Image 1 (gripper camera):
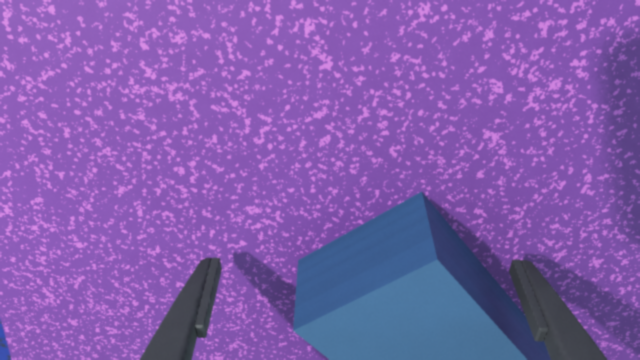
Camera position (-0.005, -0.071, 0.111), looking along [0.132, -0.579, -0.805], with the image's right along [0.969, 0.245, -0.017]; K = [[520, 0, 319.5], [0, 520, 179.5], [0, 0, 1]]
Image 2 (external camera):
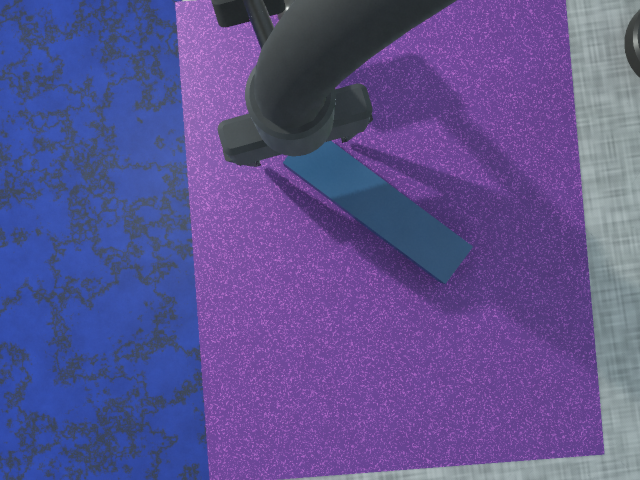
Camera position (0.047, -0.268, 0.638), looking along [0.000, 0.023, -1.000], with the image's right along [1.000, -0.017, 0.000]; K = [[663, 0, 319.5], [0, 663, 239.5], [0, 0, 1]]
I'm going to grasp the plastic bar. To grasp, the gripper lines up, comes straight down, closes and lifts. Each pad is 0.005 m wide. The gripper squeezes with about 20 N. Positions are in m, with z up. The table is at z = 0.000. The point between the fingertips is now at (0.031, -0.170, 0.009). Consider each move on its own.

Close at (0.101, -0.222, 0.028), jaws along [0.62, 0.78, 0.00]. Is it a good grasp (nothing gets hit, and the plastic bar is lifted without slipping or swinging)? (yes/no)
no

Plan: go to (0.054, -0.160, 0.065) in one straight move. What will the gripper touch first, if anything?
Nothing

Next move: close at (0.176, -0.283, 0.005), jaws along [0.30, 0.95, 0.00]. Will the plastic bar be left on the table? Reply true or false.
true

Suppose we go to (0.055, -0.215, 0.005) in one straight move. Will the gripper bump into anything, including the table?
Yes

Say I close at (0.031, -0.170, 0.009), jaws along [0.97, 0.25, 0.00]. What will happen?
It slips out as the fingers close.

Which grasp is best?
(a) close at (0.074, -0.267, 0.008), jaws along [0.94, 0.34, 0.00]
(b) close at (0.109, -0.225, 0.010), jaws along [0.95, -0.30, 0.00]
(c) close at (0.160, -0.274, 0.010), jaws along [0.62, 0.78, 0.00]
(c)

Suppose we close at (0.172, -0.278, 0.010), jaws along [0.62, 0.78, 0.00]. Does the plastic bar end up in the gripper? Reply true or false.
true

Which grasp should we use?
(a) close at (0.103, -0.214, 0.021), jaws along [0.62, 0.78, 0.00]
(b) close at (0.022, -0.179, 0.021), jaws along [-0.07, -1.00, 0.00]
(a)

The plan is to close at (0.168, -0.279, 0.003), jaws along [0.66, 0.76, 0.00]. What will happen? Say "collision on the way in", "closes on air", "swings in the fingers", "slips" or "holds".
holds

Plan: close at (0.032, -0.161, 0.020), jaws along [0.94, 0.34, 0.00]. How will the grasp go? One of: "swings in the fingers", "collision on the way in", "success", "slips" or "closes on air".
slips

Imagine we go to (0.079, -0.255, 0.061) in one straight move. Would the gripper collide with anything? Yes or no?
Yes

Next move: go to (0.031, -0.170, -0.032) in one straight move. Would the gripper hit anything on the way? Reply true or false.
true
